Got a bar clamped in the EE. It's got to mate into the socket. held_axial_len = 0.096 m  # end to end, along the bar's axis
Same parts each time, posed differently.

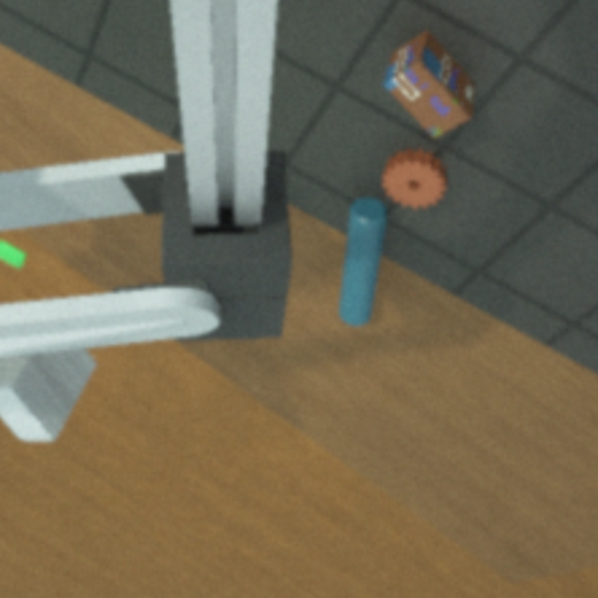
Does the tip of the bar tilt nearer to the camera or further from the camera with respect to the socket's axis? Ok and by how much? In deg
0 degrees

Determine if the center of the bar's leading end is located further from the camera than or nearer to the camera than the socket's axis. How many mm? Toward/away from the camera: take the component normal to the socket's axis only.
0.1 mm further

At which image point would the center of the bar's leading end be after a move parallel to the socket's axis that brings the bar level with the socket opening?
(226, 204)

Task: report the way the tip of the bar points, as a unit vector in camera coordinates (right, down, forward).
[-0.01, 0.55, 0.84]

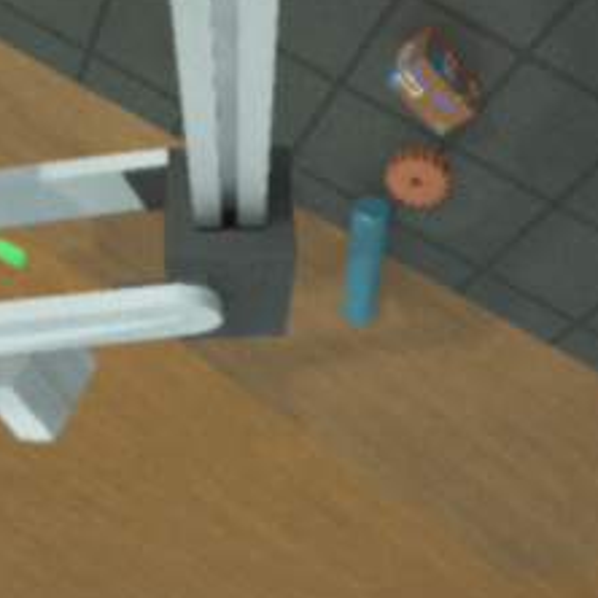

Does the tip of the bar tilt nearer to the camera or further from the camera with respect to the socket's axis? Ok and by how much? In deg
0 degrees

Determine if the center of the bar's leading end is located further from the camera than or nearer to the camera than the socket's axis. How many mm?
0.1 mm nearer

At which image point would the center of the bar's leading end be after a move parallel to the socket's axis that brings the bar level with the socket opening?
(229, 200)

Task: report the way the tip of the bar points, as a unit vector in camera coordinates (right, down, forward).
[0.00, 0.55, 0.83]

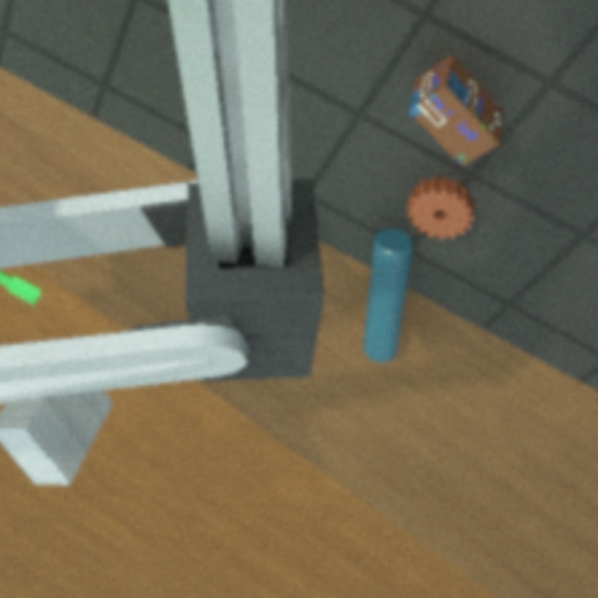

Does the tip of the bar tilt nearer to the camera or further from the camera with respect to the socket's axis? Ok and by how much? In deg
5 degrees nearer

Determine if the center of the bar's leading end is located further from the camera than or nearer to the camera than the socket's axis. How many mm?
0.1 mm nearer

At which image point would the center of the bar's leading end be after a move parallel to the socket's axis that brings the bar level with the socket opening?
(252, 236)

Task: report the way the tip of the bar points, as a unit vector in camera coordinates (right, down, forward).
[0.06, 0.66, 0.75]

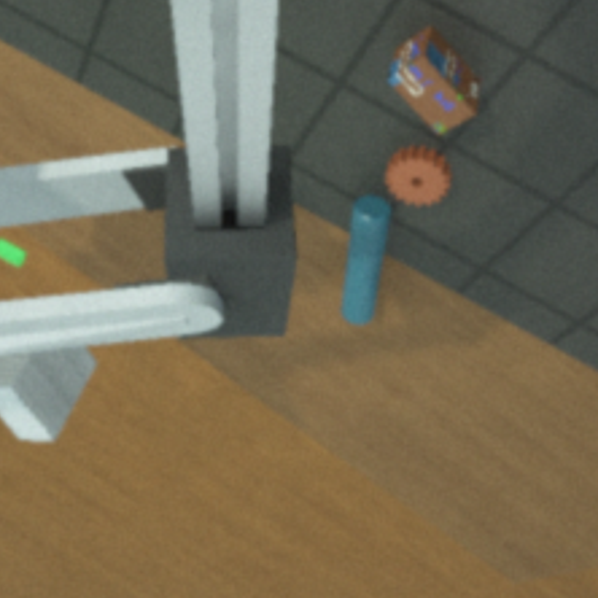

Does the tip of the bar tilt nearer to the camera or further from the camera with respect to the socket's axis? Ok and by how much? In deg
0 degrees

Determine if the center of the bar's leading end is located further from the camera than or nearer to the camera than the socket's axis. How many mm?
0.0 mm

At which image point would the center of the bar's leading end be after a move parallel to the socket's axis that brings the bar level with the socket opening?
(229, 199)

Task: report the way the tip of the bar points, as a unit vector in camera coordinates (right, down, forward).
[0.00, 0.55, 0.83]

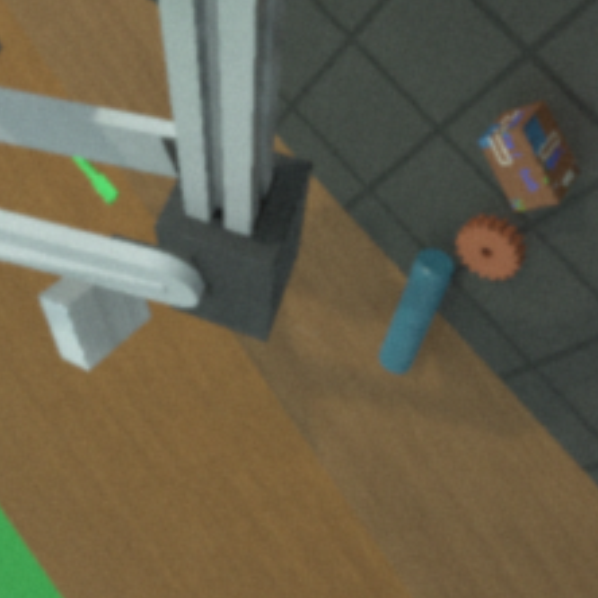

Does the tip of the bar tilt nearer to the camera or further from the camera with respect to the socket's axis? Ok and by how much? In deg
0 degrees

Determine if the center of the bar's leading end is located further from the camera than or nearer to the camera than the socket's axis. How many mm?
4.0 mm nearer

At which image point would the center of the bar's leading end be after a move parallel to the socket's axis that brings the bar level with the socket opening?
(229, 208)

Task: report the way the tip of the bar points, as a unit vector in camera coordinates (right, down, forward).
[0.00, 0.55, 0.83]

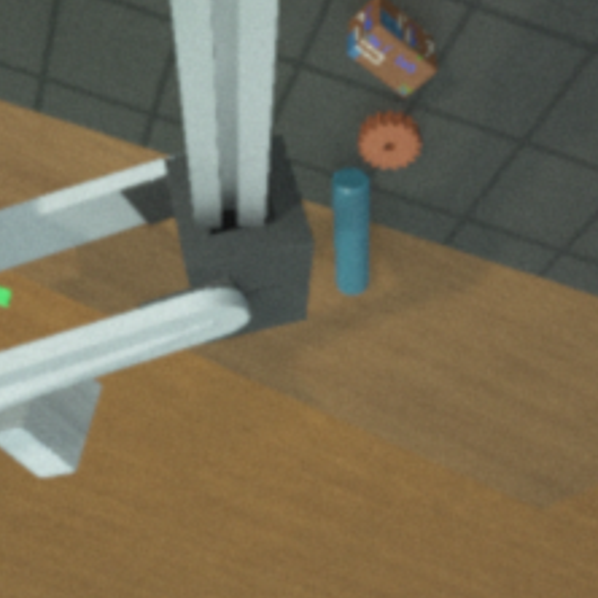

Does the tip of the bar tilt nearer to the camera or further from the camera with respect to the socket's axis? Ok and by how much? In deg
1 degree nearer

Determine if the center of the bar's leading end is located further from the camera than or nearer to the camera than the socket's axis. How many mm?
0.7 mm nearer

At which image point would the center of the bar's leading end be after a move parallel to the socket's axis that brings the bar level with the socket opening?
(229, 201)

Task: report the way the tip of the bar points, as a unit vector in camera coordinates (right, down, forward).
[0.00, 0.55, 0.83]

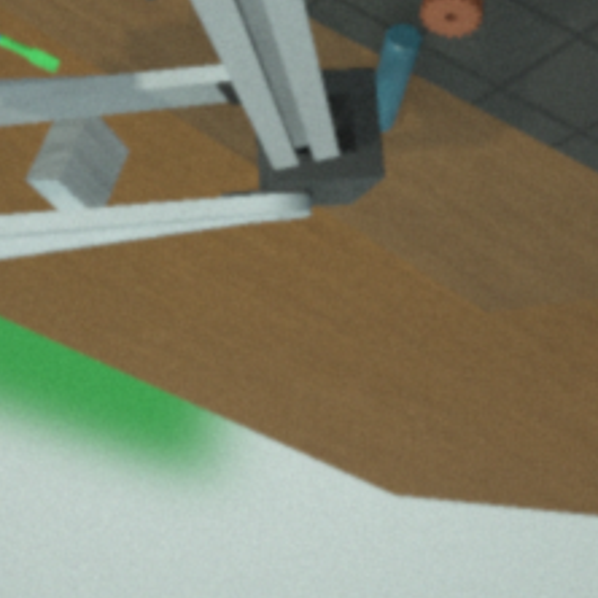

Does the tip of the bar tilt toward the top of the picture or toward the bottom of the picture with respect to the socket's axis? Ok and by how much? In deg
8 degrees down

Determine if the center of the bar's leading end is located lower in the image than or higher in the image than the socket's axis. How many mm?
5.9 mm lower

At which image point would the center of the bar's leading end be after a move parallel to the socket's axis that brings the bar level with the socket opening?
(294, 146)

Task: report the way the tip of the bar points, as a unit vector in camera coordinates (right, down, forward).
[0.19, 0.36, 0.91]

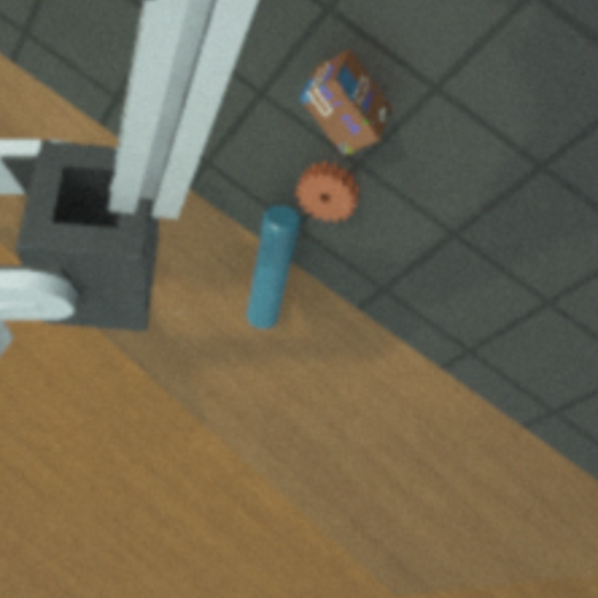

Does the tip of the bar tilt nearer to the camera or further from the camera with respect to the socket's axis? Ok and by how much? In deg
2 degrees further

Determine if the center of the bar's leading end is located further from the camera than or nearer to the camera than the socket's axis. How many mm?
4.3 mm nearer

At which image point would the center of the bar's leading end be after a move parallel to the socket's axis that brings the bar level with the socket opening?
(147, 206)

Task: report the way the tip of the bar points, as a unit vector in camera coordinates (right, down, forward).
[-0.22, 0.51, 0.83]
